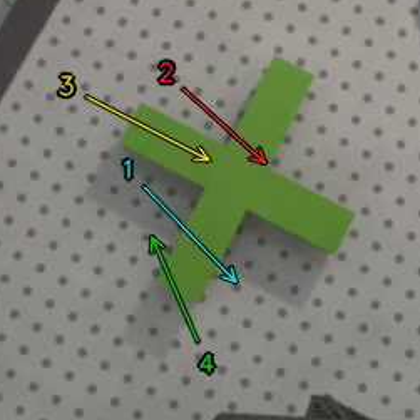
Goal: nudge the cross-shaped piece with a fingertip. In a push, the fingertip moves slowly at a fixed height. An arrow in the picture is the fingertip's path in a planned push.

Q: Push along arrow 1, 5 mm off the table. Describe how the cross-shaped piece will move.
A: It slides, and turns counterclockwise by about 35° (seen from above).
